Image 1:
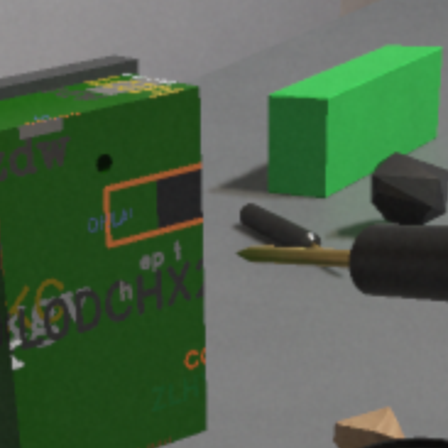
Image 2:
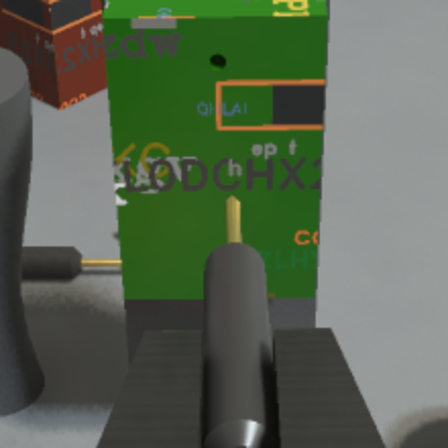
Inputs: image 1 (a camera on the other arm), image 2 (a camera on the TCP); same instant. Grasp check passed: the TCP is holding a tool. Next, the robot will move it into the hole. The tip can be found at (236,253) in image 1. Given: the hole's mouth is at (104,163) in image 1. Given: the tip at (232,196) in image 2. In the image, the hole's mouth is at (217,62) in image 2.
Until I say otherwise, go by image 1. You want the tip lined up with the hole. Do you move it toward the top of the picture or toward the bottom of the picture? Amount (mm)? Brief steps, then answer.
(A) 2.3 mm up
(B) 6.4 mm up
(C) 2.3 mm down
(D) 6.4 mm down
Tip at (236,253), hole at (104,163)
Gap along the axis ≈ 28.9 mm
Pushed straight in, it lands at (118,213)
Its miss has a component of 43.5 px toward the bottom of the picture
Scale that way ≈ 6.8 px/mm
Offset = 43.5 / 6.8 = 6.4 mm
Final answer: B
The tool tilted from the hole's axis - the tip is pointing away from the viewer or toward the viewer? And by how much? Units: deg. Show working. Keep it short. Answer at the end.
If it were straight, the tool would be seen about 42° from end-on
It's seen about 38° from end-on
Its rear end leans 42 - 38 = 4° toward the viewer, so its tip points away from the viewer
Final answer: Away, 4°
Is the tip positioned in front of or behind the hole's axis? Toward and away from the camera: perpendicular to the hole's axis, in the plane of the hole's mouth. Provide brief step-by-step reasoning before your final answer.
Image 1: tip at (236,253), hole at (104,163)
Image 2: tip at (232,196), hole at (217,62)
Let g be the gap along the axis, d the offset away from image 1's camera, and s the offset downward in image 1
s ≈ 6.4 mm
In image 1 it looks 20.9 mm out along the axis: 0.57 g + 0.82 d - 0.02 s = 20.9
In image 2 it looks 2.3 mm across the axis (right is positive): 0.91 d - 0.41 s = 2.3
Solving: g = 29.1 mm, d = 5.4 mm
Final answer: Behind
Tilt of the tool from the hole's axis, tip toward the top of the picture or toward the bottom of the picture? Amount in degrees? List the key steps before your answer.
Tip at (236,253)
30 mm back along its center line: (395,261)
If it were straight, that would be at (395,306)
The difference has a component of 43.7 px toward the top of the picture
At about 8.75 px/mm, that's 43.7 / 8.75 = 5.0 mm
Its rear end leans asin(5.0 / 30) = 10° that way, so its tip points toward the bottom of the picture
Final answer: Down, 10°
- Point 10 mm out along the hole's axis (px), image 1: (142,174)
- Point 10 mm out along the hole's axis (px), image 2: (217,90)
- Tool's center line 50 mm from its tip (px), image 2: (237,352)
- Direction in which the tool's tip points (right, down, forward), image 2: [0.01, -0.51, 0.86]
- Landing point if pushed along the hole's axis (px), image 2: (231,105)
